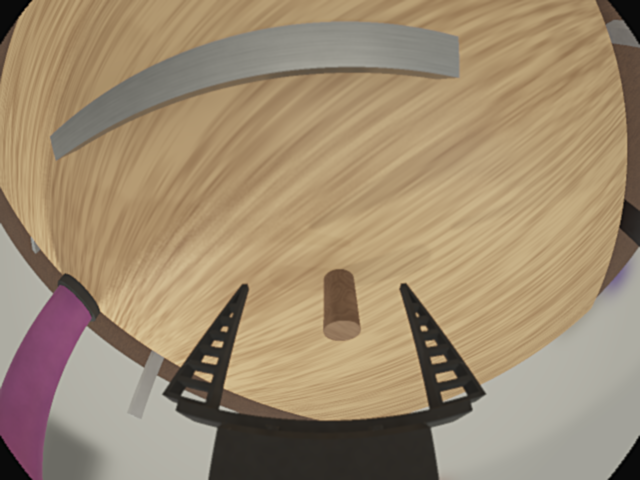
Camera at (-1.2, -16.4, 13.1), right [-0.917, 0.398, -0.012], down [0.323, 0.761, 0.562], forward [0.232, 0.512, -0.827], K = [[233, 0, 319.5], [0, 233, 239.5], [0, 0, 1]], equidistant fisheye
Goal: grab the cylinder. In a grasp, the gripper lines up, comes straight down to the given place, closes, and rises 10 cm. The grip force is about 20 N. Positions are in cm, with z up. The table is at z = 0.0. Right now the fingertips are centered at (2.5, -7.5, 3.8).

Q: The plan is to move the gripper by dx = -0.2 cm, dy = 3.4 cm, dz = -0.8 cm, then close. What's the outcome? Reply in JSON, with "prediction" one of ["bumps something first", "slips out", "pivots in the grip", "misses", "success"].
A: {"prediction": "success"}

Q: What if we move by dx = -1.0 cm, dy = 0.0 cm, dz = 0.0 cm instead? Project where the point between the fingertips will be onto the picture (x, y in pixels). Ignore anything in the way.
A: (340, 283)

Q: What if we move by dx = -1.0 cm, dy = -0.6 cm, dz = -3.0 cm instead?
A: (335, 244)
